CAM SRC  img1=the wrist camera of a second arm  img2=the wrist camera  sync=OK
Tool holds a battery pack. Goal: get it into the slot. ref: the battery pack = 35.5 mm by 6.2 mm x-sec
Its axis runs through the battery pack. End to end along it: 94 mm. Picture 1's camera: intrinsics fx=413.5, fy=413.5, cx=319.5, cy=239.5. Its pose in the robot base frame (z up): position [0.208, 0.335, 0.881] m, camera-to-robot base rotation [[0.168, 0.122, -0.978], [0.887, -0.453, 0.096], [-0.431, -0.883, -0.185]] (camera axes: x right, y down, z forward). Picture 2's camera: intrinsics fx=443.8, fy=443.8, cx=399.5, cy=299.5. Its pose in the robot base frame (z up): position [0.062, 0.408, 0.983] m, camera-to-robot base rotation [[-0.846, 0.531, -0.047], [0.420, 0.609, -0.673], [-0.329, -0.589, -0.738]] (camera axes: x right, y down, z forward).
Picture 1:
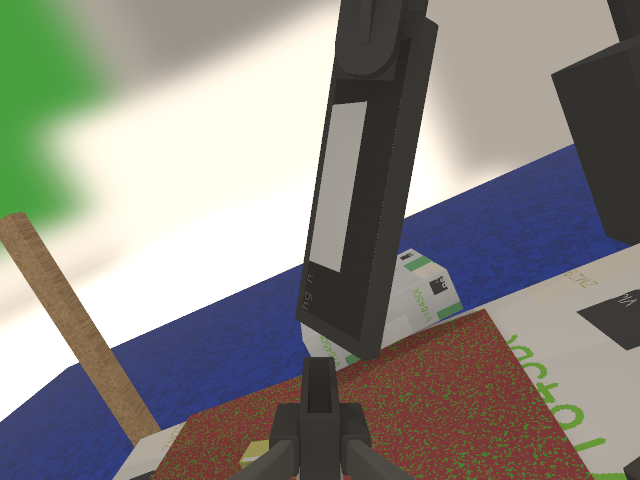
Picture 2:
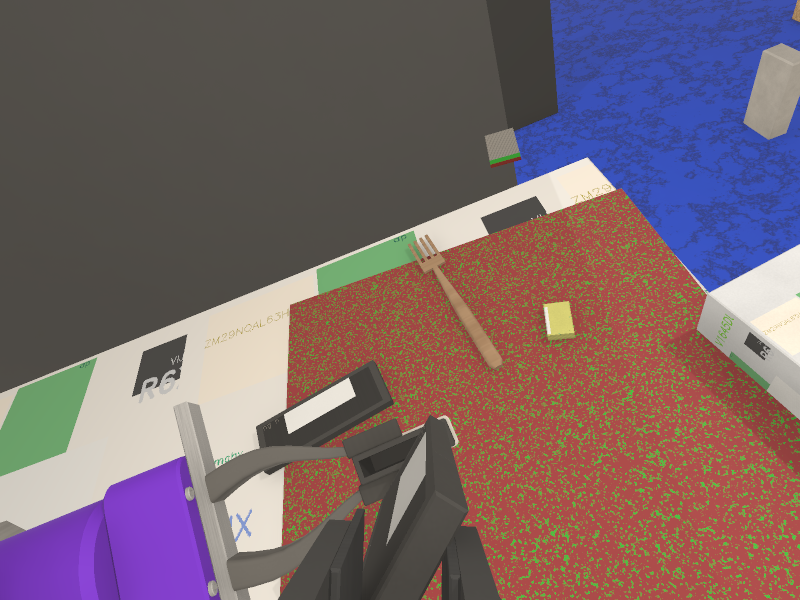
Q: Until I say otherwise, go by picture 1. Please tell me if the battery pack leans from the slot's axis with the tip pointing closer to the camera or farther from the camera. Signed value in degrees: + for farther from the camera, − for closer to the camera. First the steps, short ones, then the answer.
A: If it were straight, the battery pack would be seen about 70° from end-on
It's seen about 70° from end-on
Its rear end leans 70 - 70 = 0°
So: 0

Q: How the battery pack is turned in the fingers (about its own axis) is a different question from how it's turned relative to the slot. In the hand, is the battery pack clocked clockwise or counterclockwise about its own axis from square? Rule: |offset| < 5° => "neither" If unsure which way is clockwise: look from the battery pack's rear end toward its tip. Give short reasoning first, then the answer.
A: Across its tip, its midline runs from [326, 338] to [339, 336]
Square in the fingers, that would run from [330, 339] to [336, 335]
So it's rolled about 28° clockwise
So: clockwise

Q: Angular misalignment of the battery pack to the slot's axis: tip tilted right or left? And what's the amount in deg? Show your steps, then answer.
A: Tip at [333, 337]
50 mm back along its center line: [358, 182]
If it were straight, that would be at [333, 180]
The difference has a component of 25.3 px right
At about 3.26 px/mm, that's 25.3 / 3.26 = 7.8 mm
Its rear end leans asin(7.8 / 50) = 9° that way, so its tip points left
So: left, 9°

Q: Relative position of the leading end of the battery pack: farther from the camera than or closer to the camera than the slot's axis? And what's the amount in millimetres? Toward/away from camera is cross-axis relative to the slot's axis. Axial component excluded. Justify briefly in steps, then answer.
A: Tip at [333, 337], slot at [319, 382]
Gap along the axis ≈ 13.3 mm
Pushed straight in, it lands at [333, 376]
Its miss has a component of 5.5 px farther from the camera
Scale that way ≈ 1.43 px/mm
Offset = 5.5 / 1.43 = 3.8 mm
So: farther, 3.8 mm

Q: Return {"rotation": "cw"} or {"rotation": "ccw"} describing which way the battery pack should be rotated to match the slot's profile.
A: {"rotation": "cw"}

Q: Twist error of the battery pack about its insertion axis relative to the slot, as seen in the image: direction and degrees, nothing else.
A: counterclockwise 37°
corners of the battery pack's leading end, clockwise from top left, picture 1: [296, 319], [308, 318], [376, 358], [363, 361]
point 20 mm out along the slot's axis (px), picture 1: [319, 321]
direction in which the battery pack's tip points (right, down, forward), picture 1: [-0.15, 0.98, 0.13]
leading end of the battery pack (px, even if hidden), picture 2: [413, 461]
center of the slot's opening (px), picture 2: [403, 451]
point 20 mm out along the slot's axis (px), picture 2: [397, 454]
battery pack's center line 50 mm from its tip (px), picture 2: [407, 507]
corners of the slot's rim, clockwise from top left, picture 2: [358, 461], [441, 425], [448, 441], [364, 478]
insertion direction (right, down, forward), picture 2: [0.11, 0.27, 0.96]
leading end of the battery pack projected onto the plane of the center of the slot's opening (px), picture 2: [416, 458]
